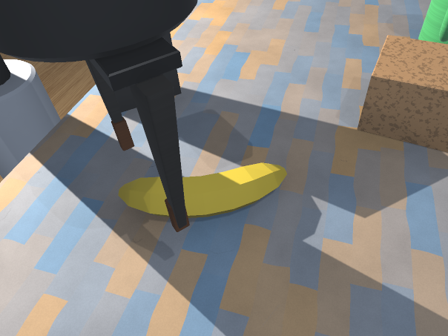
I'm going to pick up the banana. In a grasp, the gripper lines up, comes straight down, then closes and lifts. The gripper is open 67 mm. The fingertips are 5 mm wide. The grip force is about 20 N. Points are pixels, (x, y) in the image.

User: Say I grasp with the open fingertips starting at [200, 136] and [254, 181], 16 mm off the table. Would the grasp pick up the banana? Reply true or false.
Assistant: false
